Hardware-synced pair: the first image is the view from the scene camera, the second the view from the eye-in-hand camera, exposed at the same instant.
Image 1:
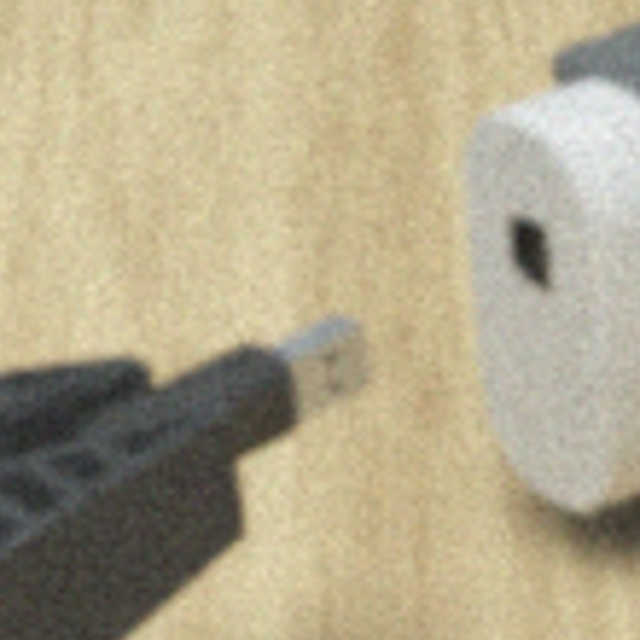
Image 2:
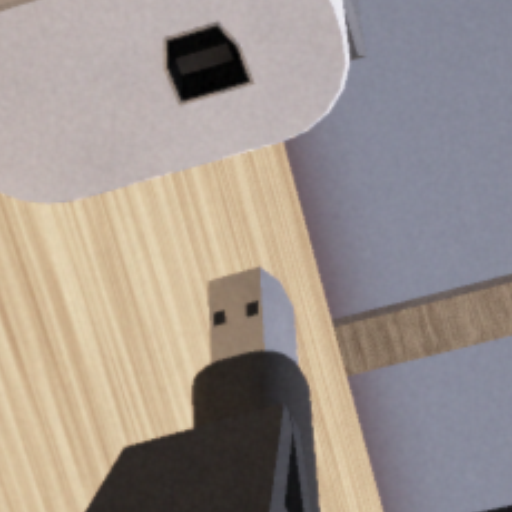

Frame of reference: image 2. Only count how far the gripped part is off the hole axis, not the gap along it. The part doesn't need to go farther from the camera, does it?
No, it doesn't.
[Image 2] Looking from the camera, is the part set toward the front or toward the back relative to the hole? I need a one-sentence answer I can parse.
It is set toward the back.
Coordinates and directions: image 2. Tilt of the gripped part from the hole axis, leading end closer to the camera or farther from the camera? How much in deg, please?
8° closer
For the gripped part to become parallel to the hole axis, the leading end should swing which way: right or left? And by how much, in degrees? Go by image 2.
1° right
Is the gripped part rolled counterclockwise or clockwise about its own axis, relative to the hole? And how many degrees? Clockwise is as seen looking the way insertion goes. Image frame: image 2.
2° counterclockwise
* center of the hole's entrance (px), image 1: [529, 251]
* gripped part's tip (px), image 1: [349, 346]
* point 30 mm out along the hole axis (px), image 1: [323, 329]
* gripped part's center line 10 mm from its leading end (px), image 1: [284, 379]
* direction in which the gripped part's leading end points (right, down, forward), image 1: [0.73, -0.31, 0.61]
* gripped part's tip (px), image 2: [246, 294]
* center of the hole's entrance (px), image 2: [204, 62]
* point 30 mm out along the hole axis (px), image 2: [201, 218]
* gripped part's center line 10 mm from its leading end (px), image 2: [250, 368]
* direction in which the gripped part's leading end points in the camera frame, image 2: [-0.07, -0.82, 0.56]
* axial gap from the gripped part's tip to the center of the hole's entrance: 32.3 mm
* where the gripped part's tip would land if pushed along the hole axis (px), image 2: [242, 123]
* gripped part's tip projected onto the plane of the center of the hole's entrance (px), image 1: [574, 260]
